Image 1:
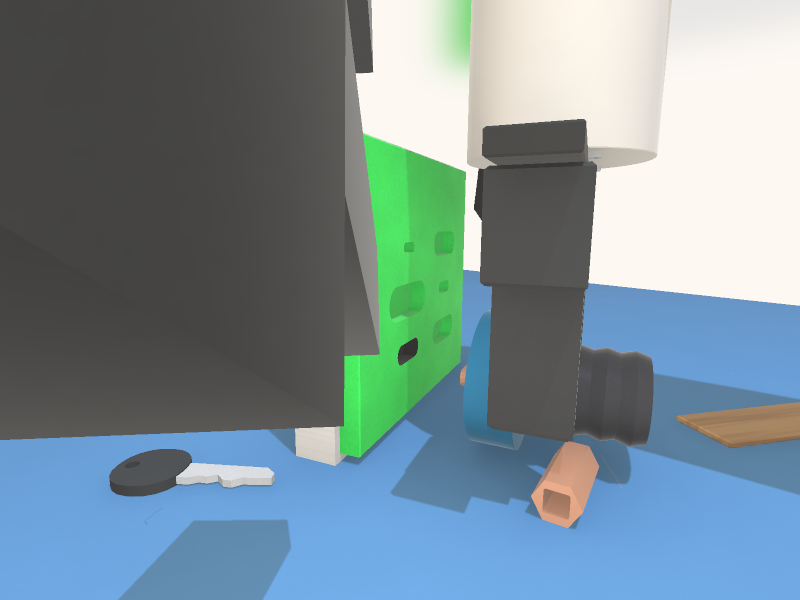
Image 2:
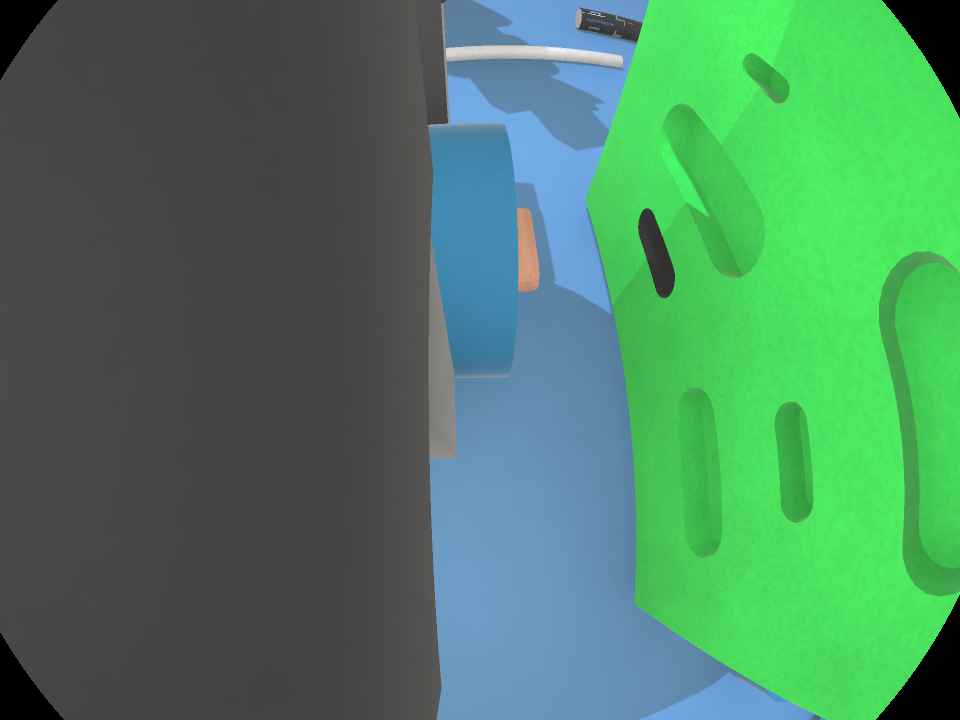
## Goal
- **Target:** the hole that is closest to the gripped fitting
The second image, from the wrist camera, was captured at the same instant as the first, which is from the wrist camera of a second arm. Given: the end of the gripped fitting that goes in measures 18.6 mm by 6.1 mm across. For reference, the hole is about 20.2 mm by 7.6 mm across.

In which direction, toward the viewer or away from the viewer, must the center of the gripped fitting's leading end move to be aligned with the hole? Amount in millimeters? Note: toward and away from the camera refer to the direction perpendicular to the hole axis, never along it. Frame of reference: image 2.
5 mm toward
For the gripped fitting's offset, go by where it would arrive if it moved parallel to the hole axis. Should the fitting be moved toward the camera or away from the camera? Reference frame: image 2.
toward the camera
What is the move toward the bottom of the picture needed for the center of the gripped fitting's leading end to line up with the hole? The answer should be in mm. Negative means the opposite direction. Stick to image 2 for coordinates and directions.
-1
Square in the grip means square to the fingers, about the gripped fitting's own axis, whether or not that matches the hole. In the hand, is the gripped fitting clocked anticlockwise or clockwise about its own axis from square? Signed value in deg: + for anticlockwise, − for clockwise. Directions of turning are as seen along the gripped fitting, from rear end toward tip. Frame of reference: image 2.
0
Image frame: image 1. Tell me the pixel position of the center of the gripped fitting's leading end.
(466, 371)
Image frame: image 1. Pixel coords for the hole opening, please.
(408, 351)
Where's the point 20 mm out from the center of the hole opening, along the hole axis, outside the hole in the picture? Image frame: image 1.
(458, 357)
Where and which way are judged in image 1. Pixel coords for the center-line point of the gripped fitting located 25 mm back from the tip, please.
(538, 382)
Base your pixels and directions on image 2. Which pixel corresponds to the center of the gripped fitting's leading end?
(532, 247)
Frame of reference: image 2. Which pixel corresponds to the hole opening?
(655, 250)
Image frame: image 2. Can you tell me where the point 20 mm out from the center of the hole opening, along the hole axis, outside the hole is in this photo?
(558, 243)
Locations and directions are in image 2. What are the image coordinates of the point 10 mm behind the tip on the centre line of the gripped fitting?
(480, 247)
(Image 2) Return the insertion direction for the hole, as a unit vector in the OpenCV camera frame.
[1.00, -0.02, 0.00]
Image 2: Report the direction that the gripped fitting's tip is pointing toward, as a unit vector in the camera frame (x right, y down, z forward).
[1.00, -0.02, -0.02]
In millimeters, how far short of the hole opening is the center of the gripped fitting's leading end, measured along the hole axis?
24 mm
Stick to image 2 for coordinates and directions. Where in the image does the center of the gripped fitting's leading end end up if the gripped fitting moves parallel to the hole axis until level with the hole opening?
(644, 253)
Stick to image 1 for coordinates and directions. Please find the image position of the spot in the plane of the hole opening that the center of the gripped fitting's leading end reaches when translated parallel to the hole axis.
(406, 362)
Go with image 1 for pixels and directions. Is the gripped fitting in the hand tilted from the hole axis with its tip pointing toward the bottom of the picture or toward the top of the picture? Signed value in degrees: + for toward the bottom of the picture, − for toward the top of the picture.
-1
